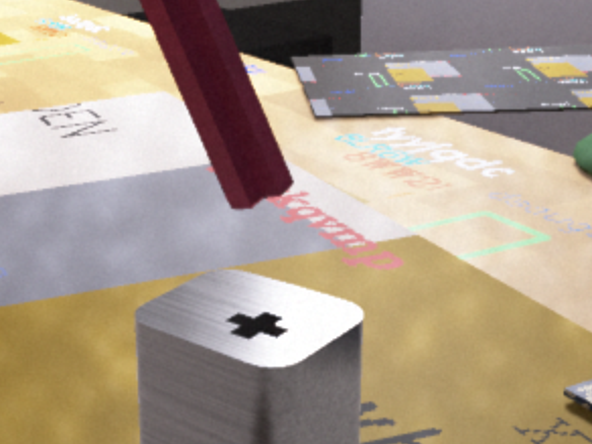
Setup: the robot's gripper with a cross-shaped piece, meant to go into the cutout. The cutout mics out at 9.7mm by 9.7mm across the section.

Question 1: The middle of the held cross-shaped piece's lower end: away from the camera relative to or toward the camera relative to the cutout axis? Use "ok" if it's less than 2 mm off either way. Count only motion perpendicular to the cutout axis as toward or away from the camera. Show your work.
Tip at (261, 195), cutout at (257, 325)
Gap along the axis ≈ 25.6 mm
Pushed straight in, it lands at (262, 359)
Its miss has a component of 34.0 px toward the camera
Scale that way ≈ 3.04 px/mm
Offset = 34.0 / 3.04 = 11.2 mm
Answer: Toward
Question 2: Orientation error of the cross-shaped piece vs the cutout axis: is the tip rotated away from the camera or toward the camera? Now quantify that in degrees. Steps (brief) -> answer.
If it were straight, the cross-shaped piece would be seen about 70° from end-on
It's seen about 73° from end-on
Its back end leans 73 - 70 = 3° away from the camera, so its tip points toward the camera
Answer: Toward, 3°
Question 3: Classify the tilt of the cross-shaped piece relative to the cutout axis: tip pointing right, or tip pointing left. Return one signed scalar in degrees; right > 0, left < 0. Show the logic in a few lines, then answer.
Tip at (261, 195)
20 mm back along its center line: (205, 65)
If it were straight, that would be at (261, 55)
The difference has a component of 55.9 px left
At about 7.59 px/mm, that's 55.9 / 7.59 = 7.4 mm
Its back end leans asin(7.4 / 20) = 22° that way, so its tip points right
Answer: 22
